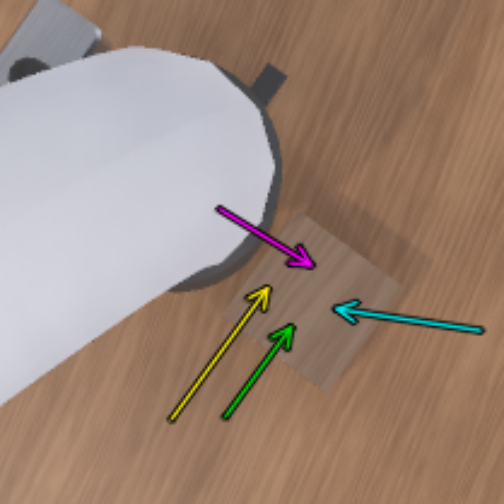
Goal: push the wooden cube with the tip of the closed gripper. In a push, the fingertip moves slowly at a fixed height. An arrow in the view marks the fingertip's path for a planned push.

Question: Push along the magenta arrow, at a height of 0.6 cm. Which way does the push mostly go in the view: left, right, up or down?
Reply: right

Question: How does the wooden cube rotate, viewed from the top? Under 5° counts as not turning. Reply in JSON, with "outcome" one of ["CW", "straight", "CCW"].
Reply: {"outcome": "CW"}
